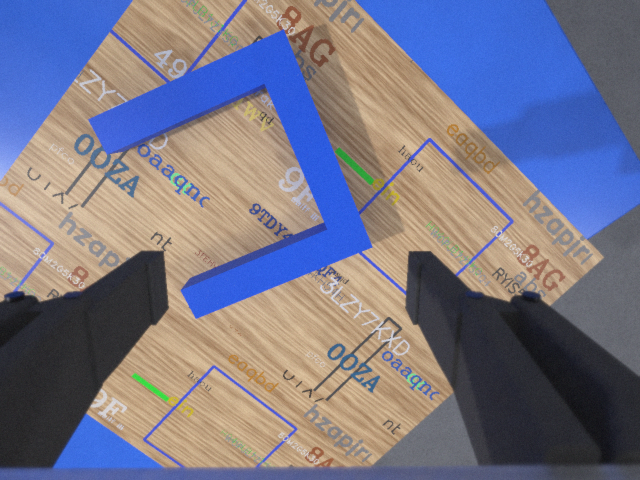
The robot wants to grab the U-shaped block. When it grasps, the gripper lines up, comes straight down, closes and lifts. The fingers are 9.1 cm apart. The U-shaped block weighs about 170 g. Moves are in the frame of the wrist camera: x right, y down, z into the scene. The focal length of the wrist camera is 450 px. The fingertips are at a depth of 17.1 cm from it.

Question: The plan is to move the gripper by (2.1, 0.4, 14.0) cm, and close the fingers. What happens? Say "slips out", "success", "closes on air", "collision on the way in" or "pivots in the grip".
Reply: collision on the way in

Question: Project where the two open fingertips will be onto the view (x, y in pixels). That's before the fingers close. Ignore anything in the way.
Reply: (266, 268) and (398, 268)

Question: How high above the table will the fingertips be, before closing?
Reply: 1.1 cm
